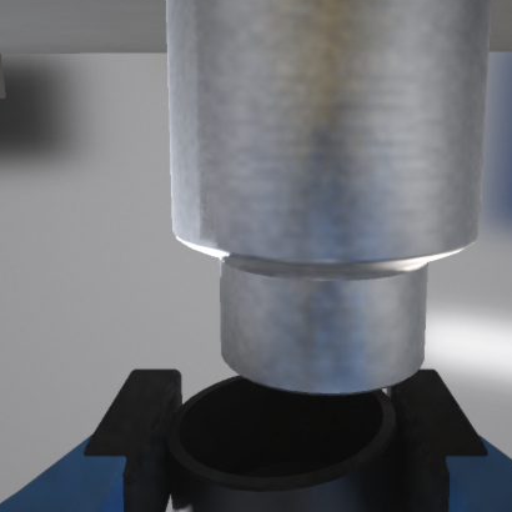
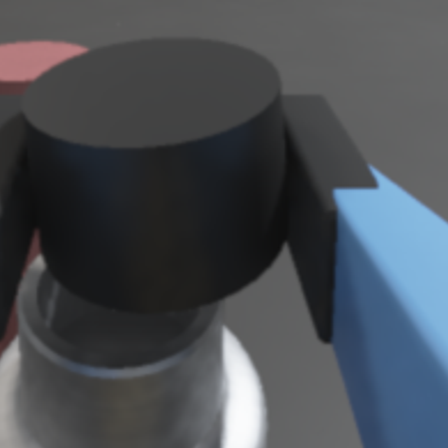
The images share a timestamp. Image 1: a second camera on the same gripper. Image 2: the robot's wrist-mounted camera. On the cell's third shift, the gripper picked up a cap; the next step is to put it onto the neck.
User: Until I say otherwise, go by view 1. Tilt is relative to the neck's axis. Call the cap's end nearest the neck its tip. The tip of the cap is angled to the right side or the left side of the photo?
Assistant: It is angled to the left side.
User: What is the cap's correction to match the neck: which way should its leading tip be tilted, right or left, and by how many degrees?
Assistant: Right, 5 degrees
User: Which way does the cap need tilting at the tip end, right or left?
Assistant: Right
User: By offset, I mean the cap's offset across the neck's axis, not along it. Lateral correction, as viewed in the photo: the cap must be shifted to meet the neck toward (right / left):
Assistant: Right
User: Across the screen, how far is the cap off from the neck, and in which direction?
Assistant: 4.4 mm to the left
